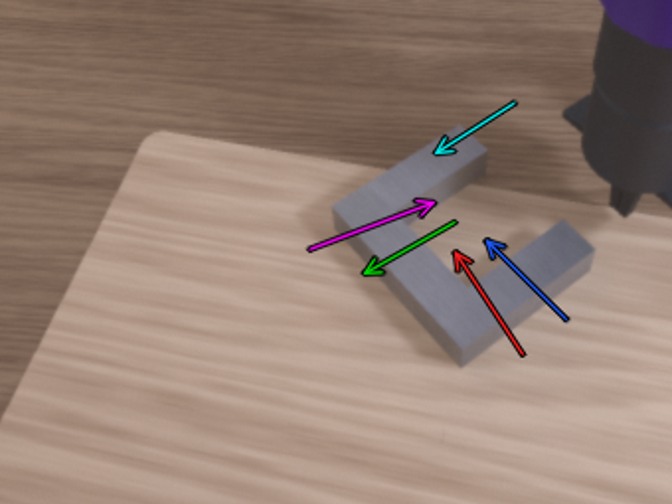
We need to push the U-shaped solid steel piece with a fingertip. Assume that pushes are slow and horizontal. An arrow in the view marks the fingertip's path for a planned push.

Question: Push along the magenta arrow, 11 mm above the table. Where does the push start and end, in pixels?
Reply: From (309, 249) to (433, 202)

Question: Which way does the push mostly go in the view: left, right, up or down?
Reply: right

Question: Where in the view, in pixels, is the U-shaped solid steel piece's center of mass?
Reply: (448, 246)

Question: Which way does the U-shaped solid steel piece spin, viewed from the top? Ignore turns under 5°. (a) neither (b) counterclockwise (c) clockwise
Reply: c
